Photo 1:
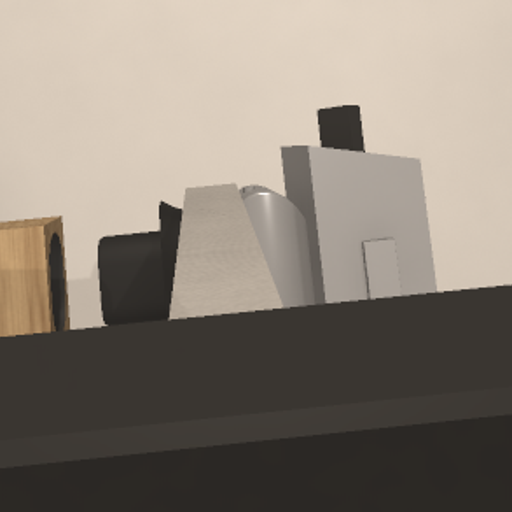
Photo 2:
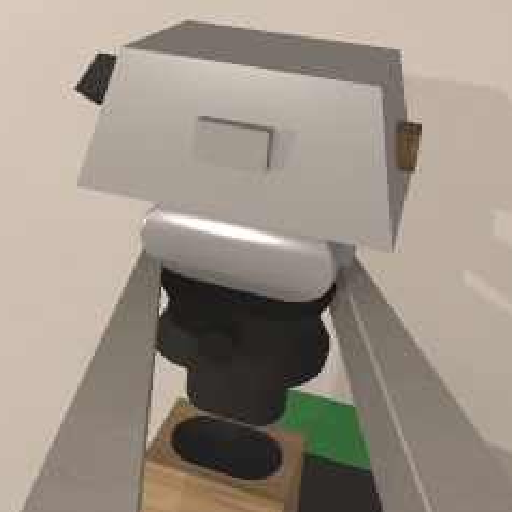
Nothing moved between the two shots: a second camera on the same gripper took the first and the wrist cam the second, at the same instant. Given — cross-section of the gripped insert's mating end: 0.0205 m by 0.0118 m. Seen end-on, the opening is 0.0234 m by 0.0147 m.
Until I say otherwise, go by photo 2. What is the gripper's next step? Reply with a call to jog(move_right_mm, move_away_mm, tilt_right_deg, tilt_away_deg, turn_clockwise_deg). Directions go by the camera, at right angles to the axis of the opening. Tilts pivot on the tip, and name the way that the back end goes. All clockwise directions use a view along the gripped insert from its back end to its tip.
jog(-0.9, -0.4, 0, 0, 0)
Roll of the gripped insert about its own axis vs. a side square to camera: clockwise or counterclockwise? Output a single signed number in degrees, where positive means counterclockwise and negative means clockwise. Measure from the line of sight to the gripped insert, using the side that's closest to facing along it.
-14
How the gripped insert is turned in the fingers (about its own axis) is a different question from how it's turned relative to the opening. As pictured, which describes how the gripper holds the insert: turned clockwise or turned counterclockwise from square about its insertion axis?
It's held turned clockwise from square.
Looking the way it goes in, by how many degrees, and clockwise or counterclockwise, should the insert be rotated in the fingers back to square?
It should be rotated 20° counterclockwise back to square.
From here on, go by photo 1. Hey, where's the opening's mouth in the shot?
(57, 283)
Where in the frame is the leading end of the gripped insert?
(103, 281)
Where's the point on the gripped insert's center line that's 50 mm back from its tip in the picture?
(312, 258)
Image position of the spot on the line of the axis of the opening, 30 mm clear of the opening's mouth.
(185, 269)
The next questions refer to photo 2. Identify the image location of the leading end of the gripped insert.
(235, 401)
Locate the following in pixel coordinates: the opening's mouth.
(226, 446)
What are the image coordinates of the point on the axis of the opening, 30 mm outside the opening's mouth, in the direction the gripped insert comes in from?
(239, 314)
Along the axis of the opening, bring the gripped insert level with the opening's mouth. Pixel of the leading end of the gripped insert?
(231, 445)
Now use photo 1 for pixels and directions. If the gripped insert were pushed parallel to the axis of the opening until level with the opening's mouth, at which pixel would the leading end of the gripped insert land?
(58, 286)
